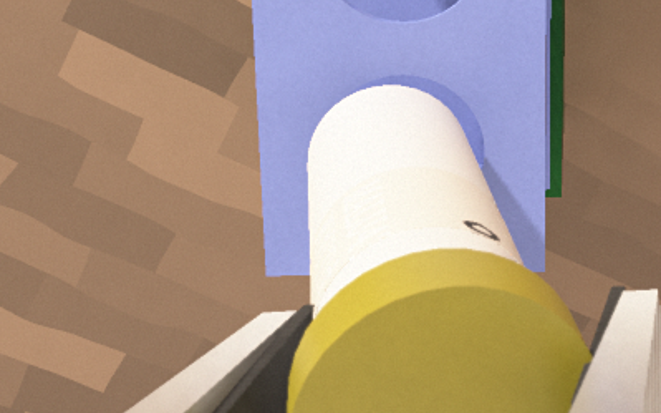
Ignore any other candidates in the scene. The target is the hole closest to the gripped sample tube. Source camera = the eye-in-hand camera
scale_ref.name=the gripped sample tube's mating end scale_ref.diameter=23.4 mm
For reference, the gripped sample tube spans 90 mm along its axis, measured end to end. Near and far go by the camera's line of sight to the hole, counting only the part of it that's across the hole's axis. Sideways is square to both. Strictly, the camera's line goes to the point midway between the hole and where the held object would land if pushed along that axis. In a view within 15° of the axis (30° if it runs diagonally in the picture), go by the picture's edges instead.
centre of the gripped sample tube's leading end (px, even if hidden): [389, 158]
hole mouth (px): [404, 150]
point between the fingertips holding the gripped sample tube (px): [471, 347]
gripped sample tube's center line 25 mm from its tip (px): [400, 209]
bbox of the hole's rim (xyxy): [324, 75, 483, 223]
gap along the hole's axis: 4 mm
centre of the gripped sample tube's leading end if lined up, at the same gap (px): [401, 159]
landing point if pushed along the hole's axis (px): [392, 150]

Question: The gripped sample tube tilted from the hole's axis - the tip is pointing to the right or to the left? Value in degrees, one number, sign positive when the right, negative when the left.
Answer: -9

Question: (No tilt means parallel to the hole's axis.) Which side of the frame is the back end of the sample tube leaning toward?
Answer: Right

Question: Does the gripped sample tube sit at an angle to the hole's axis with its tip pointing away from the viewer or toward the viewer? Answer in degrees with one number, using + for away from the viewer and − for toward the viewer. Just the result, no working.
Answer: 6
